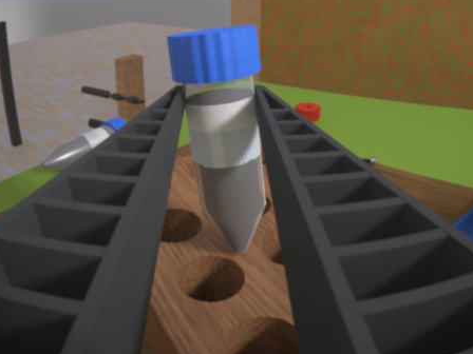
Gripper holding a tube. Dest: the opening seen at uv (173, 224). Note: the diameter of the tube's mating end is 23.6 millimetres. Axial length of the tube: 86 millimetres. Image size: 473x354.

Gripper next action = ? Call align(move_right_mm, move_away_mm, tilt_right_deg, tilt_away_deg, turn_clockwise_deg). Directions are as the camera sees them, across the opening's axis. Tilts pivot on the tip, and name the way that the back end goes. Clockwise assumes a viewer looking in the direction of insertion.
align(-26.6, 19.4, 7, -7, 0)

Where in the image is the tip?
[239, 250]

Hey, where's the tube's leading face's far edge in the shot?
[238, 246]

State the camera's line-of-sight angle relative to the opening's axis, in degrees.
50.7°

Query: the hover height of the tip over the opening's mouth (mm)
2 mm

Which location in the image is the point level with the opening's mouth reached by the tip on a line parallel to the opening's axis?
[239, 253]
